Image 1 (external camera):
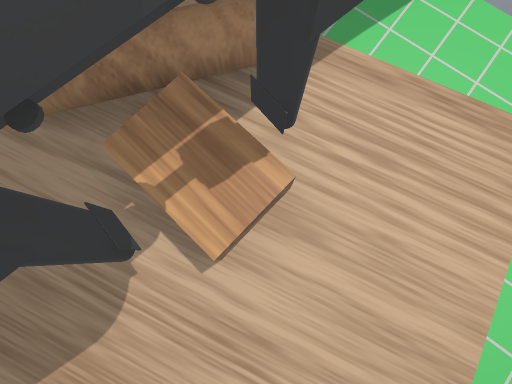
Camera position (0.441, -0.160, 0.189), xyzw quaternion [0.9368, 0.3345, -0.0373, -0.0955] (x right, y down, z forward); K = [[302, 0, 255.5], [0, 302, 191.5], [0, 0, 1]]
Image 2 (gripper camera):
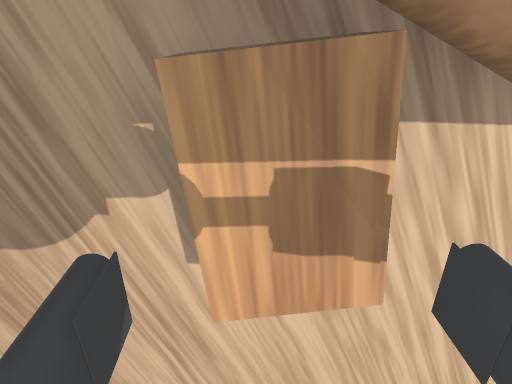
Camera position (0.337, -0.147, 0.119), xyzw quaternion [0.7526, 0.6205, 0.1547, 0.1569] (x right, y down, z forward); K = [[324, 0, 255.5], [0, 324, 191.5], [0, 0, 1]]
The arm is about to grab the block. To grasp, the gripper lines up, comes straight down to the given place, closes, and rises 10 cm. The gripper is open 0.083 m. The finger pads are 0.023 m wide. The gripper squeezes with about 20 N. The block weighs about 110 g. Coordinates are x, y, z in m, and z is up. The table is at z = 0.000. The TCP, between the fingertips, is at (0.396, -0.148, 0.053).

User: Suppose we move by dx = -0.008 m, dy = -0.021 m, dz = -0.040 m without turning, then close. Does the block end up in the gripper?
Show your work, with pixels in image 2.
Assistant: Open fingertips: (96, 203) and (324, 198)
Their height above the table: 0.013 m
Way in: a finger hits the block at (375, 208).
Answer: No

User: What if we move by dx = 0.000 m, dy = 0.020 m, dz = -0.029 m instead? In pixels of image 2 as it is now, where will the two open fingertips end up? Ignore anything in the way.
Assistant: (212, 217) and (453, 212)
